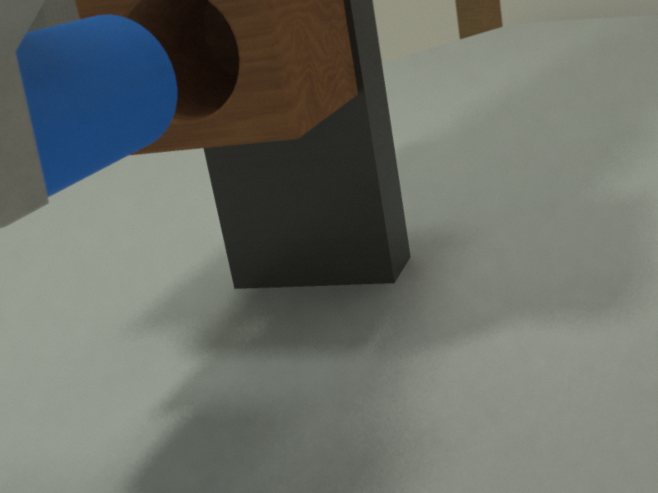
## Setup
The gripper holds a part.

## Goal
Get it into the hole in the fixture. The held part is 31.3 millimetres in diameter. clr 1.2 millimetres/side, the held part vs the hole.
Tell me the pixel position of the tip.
[116, 84]
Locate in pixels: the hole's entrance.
[177, 56]
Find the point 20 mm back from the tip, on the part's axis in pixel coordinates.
[66, 102]
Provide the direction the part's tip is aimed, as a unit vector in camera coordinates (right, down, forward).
[0.32, -0.36, 0.88]
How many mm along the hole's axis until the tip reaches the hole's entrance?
28.0 mm
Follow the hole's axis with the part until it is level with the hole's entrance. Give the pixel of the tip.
[172, 62]
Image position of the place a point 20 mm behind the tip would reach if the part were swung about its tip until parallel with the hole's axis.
[66, 102]
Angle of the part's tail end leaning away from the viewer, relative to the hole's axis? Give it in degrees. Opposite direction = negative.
0.5
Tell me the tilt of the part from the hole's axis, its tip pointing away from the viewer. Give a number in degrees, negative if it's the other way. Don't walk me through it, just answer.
-0.5
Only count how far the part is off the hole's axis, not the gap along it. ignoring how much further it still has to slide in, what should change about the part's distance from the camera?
make it closer
